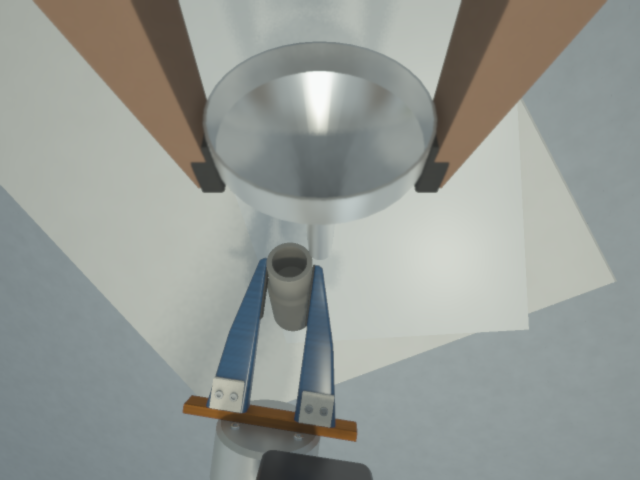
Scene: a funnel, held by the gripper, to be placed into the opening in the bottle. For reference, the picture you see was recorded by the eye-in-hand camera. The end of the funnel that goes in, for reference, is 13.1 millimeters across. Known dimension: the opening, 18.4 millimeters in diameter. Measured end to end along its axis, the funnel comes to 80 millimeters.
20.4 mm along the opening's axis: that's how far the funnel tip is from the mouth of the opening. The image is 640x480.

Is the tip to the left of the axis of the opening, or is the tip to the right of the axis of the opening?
right

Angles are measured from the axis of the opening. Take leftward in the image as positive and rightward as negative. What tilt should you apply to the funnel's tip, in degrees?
2°

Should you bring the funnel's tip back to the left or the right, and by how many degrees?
The left, 2°

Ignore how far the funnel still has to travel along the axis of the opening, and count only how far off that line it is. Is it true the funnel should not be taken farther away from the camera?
No

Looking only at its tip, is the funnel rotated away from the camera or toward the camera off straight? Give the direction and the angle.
Away from the camera, 2°

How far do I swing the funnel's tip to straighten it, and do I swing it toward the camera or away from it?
2°, toward the camera

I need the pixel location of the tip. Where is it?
(320, 250)

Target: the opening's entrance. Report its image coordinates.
(289, 261)

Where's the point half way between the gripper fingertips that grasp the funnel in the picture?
(319, 174)

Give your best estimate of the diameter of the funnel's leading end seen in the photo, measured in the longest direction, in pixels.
22 px

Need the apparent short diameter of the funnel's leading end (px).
20 px

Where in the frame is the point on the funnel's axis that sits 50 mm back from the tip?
(320, 179)

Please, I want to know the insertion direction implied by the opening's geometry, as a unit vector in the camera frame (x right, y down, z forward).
[-0.03, 0.54, 0.84]

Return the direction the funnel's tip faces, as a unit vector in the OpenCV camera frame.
[0.00, 0.51, 0.86]

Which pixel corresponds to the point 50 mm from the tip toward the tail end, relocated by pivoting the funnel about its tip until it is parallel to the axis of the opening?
(324, 176)

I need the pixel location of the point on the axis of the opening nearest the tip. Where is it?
(287, 240)

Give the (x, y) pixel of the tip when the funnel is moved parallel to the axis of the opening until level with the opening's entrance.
(318, 270)
